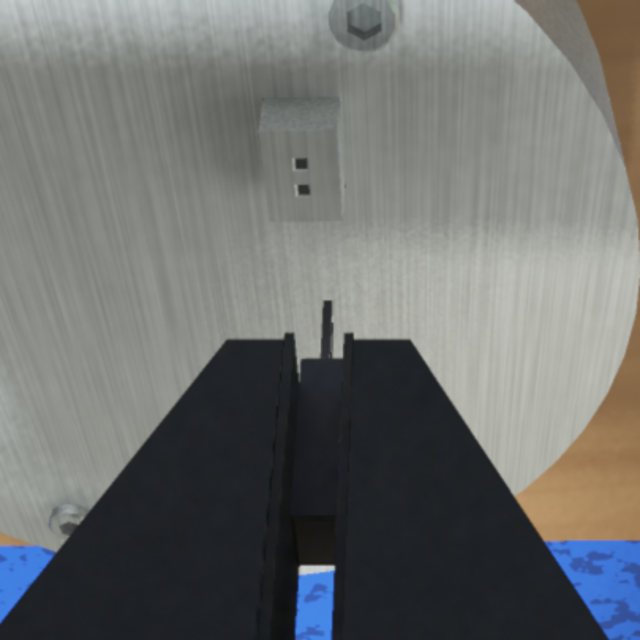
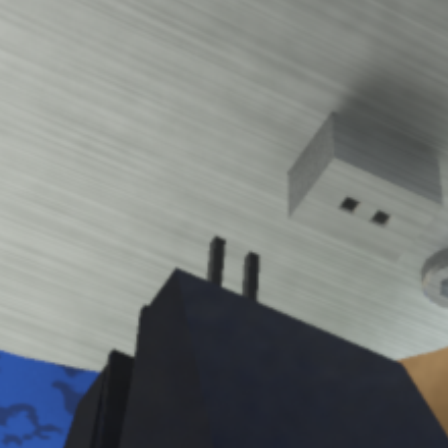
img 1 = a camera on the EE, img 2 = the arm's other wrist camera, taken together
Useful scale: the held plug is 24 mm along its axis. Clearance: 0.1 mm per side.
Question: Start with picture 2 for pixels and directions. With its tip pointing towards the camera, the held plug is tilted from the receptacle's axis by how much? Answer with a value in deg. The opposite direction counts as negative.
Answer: -1

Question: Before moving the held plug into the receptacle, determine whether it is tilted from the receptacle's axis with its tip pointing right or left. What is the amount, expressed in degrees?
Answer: 2° right

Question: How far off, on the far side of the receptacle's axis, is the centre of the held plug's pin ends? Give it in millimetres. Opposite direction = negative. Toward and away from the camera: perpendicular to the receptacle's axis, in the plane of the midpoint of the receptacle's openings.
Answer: -3.0

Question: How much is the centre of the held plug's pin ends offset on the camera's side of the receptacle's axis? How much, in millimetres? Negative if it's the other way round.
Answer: 3.0
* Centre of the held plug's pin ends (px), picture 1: x=328, y=314
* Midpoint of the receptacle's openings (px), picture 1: x=302, y=178
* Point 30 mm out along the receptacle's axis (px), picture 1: x=276, y=447
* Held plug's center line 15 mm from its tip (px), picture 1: x=322, y=451
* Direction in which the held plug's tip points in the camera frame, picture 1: [0.00, -0.77, 0.63]
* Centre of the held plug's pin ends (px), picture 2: x=235, y=249
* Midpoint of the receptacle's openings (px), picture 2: x=365, y=212
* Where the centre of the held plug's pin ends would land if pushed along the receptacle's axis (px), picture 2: x=236, y=181
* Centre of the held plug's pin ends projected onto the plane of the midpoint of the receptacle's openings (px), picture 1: x=331, y=265

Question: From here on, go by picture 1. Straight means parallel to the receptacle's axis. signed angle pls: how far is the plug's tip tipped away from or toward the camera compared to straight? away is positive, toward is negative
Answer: -2°

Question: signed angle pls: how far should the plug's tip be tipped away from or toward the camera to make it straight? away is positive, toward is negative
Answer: +2°

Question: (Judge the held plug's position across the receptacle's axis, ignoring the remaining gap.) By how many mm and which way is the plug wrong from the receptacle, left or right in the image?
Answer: 3.1 mm right
